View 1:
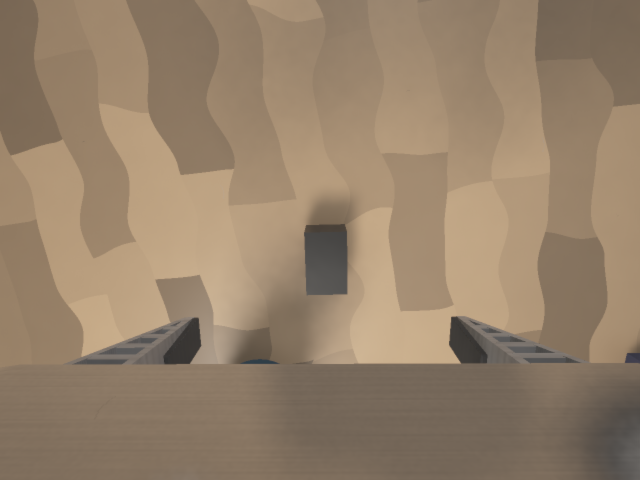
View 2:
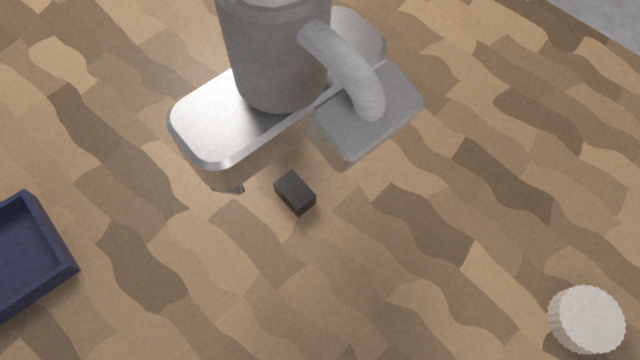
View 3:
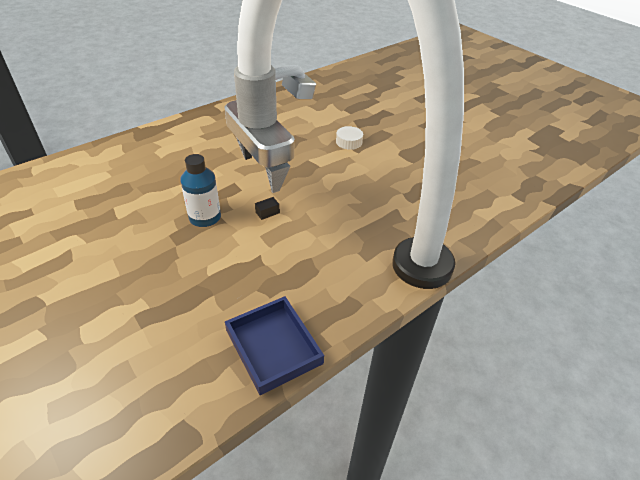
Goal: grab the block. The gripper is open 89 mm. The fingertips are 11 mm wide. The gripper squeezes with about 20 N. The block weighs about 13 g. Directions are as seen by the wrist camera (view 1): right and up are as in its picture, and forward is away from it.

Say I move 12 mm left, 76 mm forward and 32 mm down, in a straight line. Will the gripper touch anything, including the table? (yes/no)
yes

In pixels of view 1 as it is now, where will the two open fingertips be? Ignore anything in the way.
[224, 353] and [380, 352]
